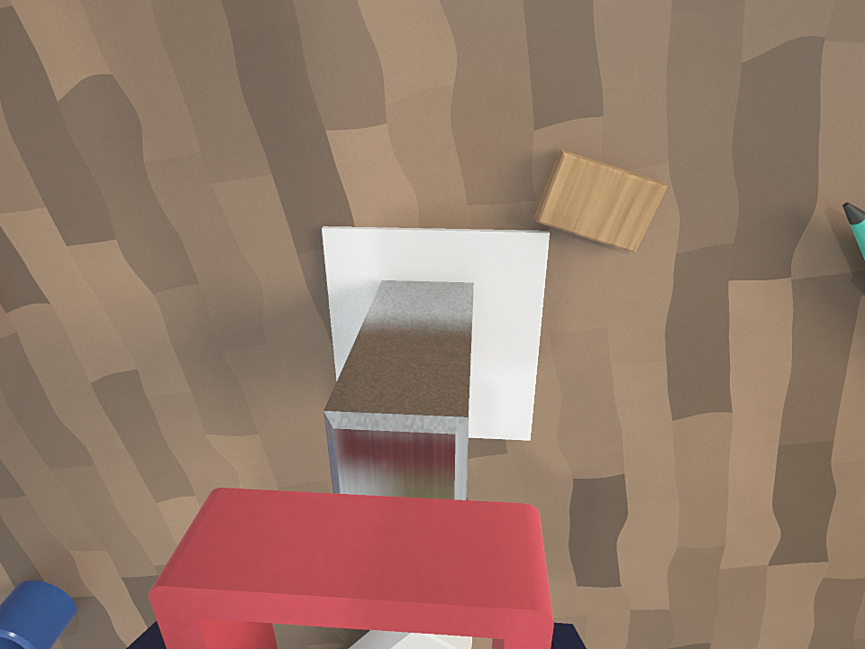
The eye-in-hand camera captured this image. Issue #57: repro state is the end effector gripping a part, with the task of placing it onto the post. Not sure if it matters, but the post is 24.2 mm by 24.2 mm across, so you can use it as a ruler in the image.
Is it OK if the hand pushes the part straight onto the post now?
Yes. It's lined up and straight, so slide it straight on.

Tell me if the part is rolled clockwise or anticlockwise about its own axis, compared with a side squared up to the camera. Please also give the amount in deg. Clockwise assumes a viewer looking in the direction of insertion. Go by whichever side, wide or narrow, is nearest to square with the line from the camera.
Anticlockwise, 10 degrees
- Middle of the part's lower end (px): (379, 605)
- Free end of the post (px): (396, 478)
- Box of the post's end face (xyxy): [333, 428, 455, 524]
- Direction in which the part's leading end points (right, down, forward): [0.07, -0.45, 0.89]
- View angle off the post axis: 43 degrees
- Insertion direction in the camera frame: [0.08, -0.45, 0.89]
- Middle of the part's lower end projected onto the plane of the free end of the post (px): (402, 482)
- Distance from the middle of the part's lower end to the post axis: 1.3 mm
